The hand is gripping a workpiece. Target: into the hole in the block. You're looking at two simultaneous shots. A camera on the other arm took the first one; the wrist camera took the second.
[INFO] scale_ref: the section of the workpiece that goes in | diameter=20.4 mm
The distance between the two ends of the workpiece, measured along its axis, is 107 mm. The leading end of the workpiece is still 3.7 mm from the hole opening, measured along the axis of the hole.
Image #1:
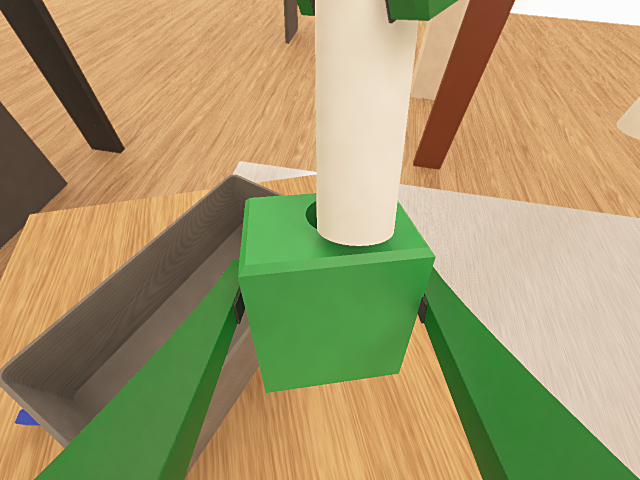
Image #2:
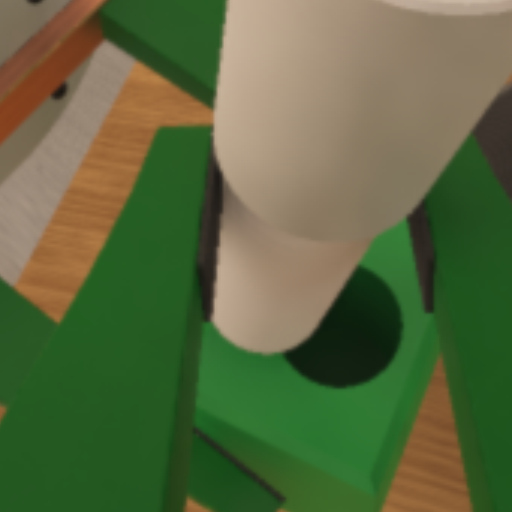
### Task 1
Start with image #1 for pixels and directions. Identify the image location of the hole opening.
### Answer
(340, 213)

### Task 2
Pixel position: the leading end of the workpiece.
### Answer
(354, 227)

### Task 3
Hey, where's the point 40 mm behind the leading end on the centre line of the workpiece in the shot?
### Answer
(364, 53)

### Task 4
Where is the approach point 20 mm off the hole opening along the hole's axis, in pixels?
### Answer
(343, 151)

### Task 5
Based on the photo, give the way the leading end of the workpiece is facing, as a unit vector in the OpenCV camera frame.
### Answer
[0.00, 0.90, 0.44]

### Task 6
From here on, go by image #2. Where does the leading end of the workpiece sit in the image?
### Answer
(265, 290)

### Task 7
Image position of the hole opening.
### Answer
(338, 321)

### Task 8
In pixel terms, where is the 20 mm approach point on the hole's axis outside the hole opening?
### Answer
(338, 275)

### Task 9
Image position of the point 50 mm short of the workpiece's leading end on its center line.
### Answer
(308, 178)

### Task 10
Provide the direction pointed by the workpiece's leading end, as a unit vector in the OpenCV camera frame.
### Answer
[-0.11, 0.50, 0.86]

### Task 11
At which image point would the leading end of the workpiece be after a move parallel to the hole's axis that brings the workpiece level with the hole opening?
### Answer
(267, 298)

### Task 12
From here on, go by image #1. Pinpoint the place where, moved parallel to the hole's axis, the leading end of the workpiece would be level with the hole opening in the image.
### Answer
(354, 238)

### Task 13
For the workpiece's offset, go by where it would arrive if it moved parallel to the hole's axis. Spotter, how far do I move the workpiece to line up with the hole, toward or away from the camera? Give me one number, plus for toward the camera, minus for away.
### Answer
-11.9 mm

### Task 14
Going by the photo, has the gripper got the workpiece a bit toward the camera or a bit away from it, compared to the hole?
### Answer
A bit toward the camera, 11.9 mm.

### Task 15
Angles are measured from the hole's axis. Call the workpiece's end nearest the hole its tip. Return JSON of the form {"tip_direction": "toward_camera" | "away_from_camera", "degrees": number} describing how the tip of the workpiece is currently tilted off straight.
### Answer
{"tip_direction": "toward_camera", "degrees": 11}

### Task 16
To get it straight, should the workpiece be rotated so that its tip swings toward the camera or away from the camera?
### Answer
Away from the camera

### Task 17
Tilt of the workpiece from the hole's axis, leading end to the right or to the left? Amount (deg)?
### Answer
right, 1 degree

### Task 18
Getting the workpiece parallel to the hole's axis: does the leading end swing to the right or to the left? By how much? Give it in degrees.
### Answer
left, 1 degree

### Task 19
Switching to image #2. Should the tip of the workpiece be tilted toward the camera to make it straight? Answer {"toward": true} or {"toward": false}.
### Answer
{"toward": true}

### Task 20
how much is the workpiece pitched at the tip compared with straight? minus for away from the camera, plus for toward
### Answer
-7°
